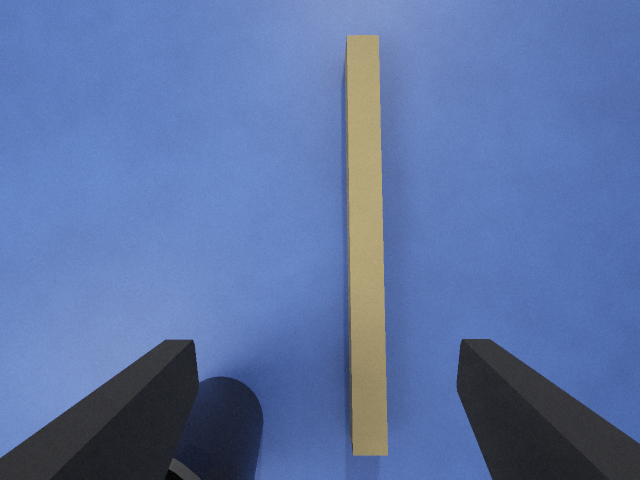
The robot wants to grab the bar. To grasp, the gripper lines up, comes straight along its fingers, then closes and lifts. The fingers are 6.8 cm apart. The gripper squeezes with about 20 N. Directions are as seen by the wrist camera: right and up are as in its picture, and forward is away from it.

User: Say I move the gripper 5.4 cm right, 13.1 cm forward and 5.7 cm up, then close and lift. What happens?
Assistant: A finger hits the bar on the way in.

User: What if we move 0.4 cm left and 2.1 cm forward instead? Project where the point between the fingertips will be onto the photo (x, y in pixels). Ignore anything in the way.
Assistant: (313, 341)

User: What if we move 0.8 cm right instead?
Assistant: (357, 363)

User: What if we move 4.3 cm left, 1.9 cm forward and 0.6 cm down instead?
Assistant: (188, 363)

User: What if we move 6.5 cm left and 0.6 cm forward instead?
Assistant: (92, 356)
